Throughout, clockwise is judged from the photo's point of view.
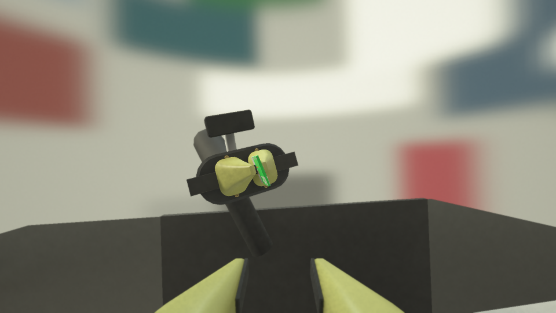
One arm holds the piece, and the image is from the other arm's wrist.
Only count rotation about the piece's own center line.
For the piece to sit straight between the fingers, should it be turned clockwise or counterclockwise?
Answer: clockwise
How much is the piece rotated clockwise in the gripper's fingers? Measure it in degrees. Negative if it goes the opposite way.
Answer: -9
